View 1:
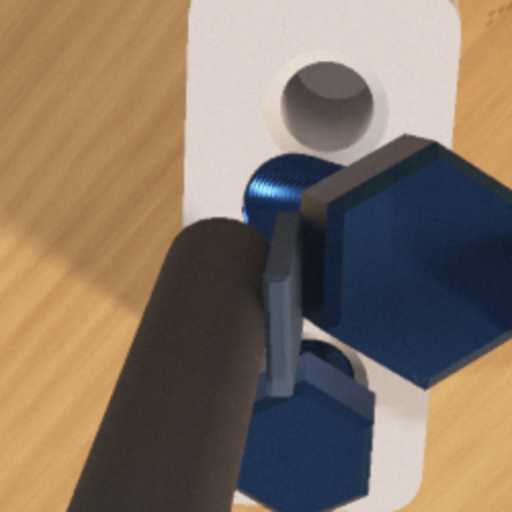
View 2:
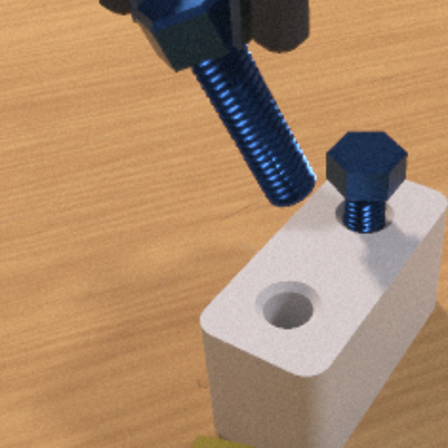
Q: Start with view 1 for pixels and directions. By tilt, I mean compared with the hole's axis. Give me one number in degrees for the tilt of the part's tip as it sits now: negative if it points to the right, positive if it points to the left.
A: +15°
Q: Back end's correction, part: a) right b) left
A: b
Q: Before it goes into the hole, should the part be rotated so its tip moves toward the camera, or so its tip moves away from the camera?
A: It should be rotated so its tip moves toward the camera.
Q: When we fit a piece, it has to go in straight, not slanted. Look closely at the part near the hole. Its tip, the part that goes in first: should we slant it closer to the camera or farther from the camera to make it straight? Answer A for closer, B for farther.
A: A
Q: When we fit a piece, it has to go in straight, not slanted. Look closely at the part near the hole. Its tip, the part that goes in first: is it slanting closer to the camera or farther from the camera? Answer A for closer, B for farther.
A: B
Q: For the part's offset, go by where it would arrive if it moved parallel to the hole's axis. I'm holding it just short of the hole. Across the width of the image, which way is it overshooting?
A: To the left.
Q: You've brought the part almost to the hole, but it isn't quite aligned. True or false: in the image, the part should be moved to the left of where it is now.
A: False
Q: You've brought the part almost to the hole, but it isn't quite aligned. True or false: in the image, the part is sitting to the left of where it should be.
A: True
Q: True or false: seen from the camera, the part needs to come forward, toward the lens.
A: True
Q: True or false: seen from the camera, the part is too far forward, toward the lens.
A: False
